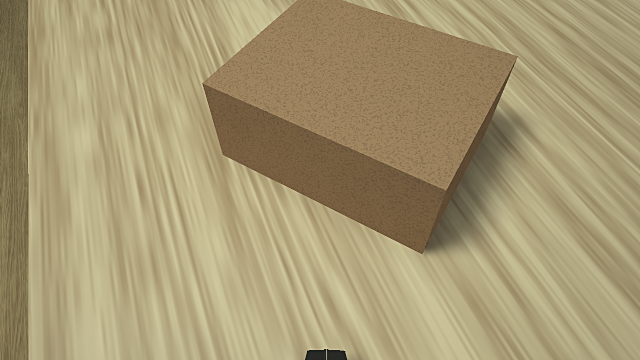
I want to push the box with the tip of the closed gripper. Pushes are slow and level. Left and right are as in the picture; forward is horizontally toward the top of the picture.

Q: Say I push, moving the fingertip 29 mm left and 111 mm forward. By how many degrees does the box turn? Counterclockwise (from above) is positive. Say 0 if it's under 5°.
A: -24
